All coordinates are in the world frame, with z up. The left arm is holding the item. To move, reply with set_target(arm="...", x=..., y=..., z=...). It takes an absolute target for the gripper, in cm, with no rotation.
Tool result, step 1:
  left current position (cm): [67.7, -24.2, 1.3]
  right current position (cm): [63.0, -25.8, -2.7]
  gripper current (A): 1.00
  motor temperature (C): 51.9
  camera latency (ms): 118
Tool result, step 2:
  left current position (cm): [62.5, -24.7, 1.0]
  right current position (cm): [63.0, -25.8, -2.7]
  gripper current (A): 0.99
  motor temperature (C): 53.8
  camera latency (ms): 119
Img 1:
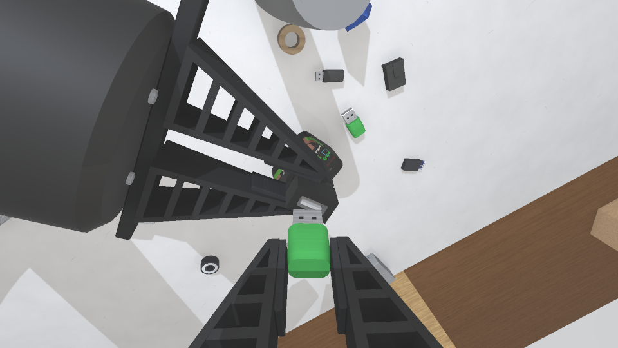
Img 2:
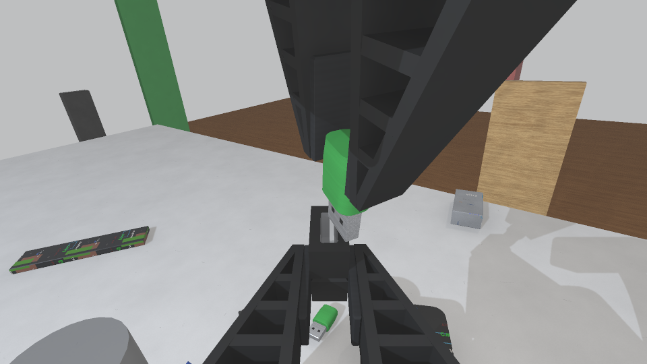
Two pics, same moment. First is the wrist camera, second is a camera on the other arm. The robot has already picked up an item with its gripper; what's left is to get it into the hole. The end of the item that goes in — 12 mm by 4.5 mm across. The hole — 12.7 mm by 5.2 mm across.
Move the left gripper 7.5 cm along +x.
set_target(arm="left", x=70.0, y=-24.7, z=1.0)
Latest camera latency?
119 ms
